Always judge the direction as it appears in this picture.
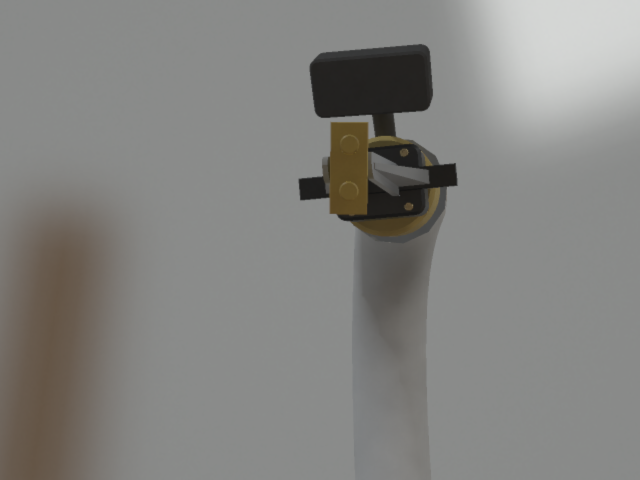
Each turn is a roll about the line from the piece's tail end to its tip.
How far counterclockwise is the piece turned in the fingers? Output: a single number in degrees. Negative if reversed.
-6
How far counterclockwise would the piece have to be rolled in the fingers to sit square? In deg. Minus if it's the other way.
6
